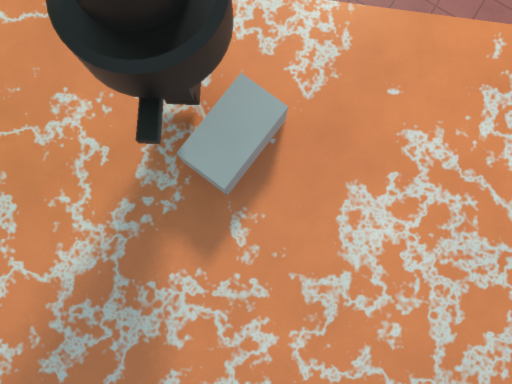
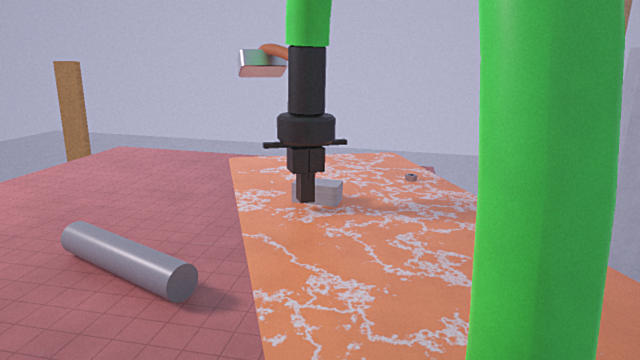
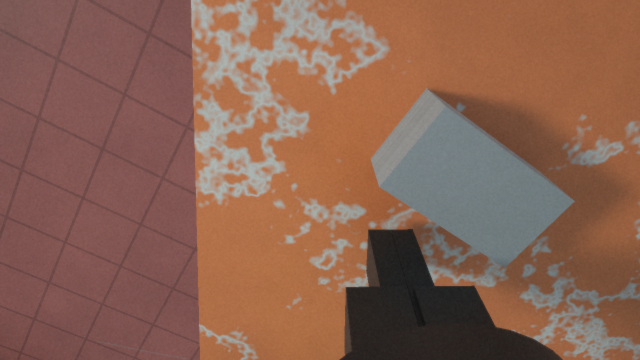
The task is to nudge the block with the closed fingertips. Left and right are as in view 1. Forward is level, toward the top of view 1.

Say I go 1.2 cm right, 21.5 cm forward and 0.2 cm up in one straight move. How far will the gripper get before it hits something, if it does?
All the way
